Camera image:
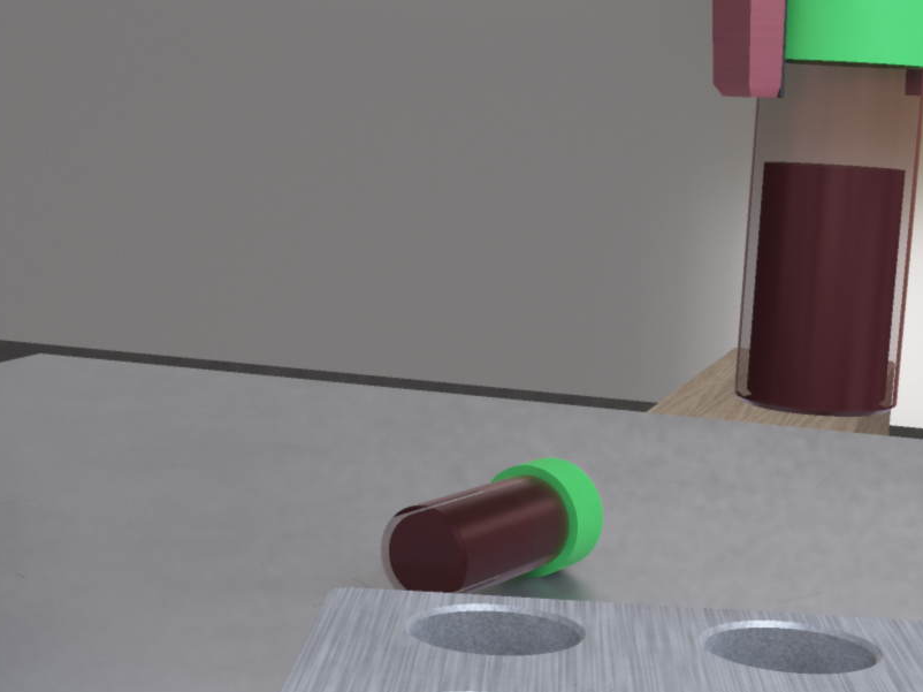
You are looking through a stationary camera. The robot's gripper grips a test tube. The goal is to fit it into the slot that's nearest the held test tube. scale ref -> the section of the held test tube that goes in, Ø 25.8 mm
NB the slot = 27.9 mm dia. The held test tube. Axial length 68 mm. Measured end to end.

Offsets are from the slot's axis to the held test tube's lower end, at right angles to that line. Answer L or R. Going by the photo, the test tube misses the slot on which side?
R
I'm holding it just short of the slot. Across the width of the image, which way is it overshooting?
To the right.
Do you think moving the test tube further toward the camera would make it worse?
No
